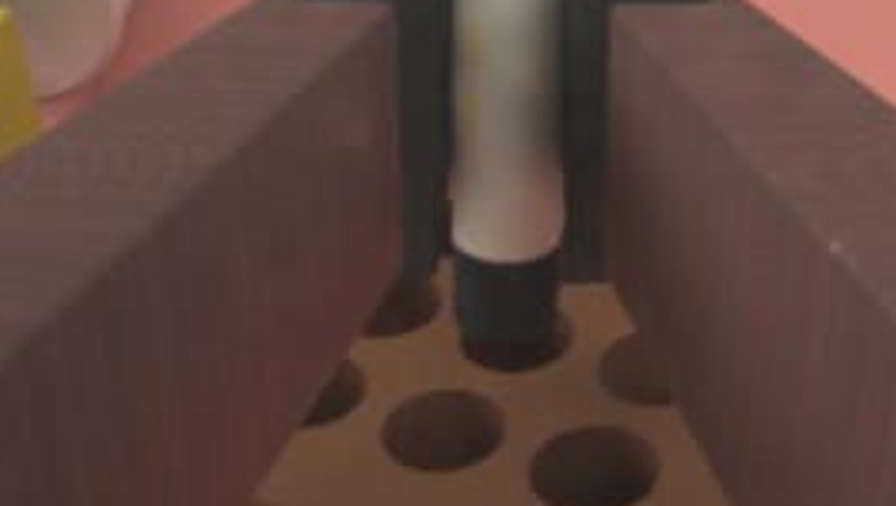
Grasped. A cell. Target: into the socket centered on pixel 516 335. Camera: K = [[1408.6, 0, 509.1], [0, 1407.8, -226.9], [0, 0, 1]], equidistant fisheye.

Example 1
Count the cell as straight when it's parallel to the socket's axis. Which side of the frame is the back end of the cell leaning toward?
Right

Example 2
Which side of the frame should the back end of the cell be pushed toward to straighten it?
Left

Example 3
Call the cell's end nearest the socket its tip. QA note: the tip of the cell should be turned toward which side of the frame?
Right

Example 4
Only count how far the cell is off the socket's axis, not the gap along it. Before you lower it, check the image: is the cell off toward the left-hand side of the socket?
Yes

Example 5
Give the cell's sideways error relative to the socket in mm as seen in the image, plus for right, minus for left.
-1 mm

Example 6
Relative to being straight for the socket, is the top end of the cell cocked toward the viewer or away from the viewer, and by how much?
Away from the viewer, 4°

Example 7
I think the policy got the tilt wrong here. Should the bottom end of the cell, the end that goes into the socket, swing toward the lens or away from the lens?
away

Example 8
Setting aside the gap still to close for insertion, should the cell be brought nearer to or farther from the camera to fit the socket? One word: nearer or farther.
farther
